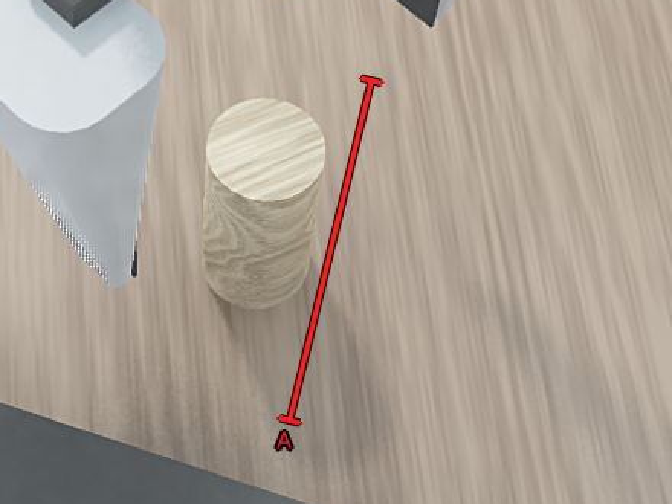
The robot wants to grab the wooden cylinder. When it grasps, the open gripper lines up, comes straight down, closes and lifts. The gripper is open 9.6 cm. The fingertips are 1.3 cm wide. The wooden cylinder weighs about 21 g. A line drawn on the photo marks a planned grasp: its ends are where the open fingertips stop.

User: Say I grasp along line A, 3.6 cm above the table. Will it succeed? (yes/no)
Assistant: no
